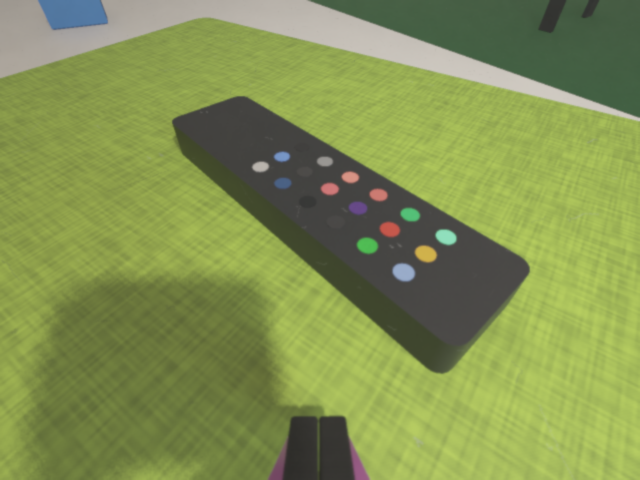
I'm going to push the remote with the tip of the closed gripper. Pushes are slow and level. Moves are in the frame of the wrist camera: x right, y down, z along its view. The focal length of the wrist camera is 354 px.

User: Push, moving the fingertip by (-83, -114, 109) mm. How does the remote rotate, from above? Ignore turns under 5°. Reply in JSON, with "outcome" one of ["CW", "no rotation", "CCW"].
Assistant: {"outcome": "no rotation"}
